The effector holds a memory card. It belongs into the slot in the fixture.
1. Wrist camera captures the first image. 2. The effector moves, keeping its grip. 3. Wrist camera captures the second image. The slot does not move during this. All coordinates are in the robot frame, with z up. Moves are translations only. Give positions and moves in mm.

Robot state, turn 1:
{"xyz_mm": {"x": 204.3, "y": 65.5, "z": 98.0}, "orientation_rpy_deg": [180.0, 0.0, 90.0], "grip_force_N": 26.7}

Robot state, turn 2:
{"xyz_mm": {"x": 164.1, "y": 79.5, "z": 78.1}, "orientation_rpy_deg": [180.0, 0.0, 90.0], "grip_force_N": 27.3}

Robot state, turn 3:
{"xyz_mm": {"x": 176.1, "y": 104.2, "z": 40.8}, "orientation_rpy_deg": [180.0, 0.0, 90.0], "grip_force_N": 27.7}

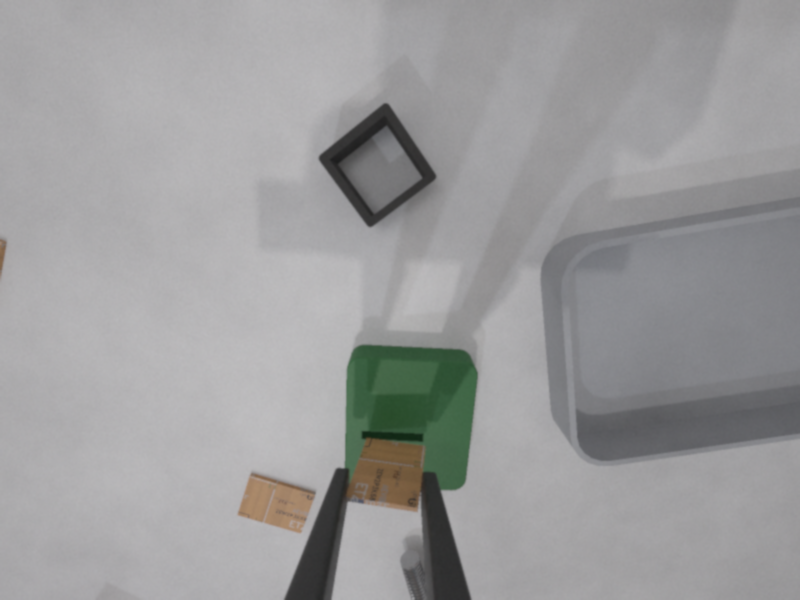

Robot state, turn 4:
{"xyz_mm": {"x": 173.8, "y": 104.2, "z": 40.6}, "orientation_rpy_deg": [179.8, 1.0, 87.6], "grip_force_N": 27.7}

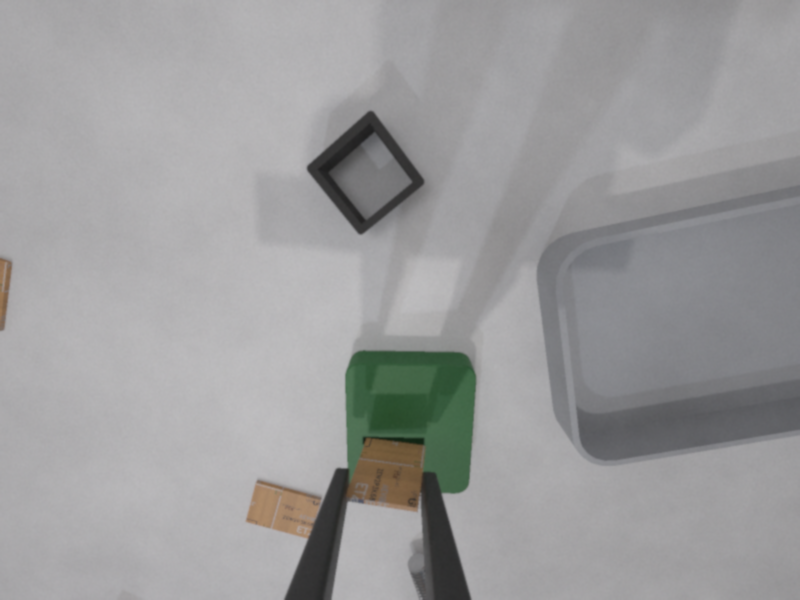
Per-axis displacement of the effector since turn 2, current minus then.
{"x": 9.7, "y": 24.7, "z": -37.5}
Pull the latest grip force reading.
27.7 N
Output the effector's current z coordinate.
40.6
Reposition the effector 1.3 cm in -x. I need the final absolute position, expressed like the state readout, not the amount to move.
{"x": 160.8, "y": 104.2, "z": 40.6}
